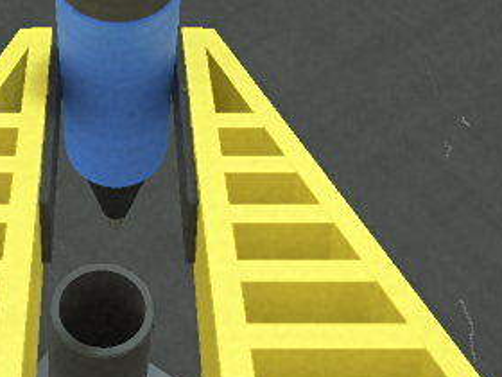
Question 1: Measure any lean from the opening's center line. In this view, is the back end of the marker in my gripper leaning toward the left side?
Yes
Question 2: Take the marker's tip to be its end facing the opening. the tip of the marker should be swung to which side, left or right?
left
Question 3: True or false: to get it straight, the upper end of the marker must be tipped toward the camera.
False
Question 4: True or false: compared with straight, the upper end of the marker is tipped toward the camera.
True
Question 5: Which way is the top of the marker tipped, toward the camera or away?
toward
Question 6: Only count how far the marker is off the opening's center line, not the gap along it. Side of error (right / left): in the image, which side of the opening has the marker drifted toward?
Right
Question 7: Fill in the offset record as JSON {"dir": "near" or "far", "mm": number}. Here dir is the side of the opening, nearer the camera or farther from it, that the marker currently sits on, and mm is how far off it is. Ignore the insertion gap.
{"dir": "far", "mm": 3.8}
